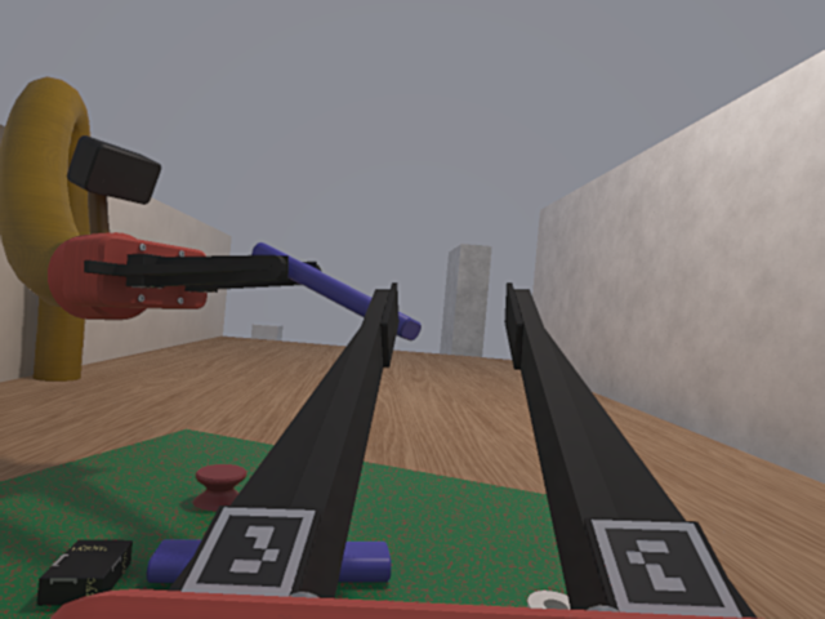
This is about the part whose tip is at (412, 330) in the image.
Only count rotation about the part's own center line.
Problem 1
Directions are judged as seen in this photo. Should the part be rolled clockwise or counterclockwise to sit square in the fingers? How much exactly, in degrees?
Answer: Counterclockwise, 9°
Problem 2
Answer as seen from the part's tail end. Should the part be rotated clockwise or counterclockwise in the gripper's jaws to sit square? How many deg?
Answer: Clockwise, 9°
